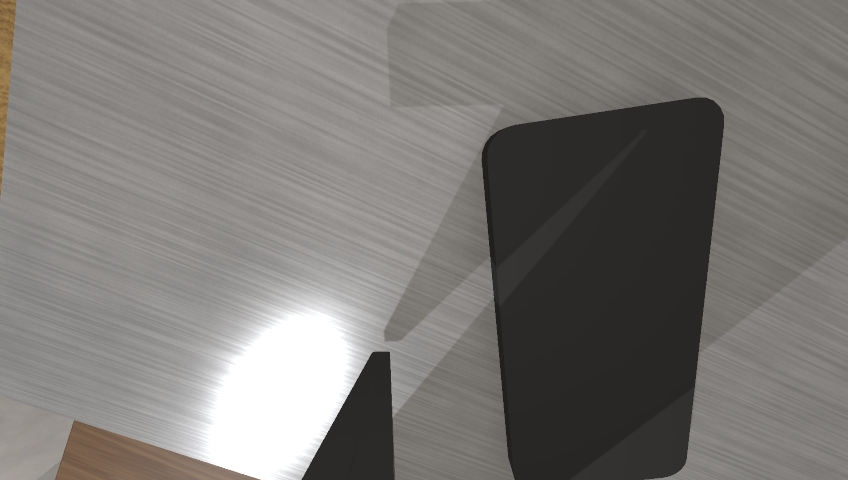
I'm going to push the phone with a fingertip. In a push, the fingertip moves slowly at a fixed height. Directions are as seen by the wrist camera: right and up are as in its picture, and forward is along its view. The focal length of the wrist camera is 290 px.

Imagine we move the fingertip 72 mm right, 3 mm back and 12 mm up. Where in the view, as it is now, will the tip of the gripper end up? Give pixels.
(558, 328)

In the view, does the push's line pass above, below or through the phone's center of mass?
Through it

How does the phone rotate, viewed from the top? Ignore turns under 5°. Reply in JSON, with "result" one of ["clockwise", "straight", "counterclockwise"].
{"result": "straight"}
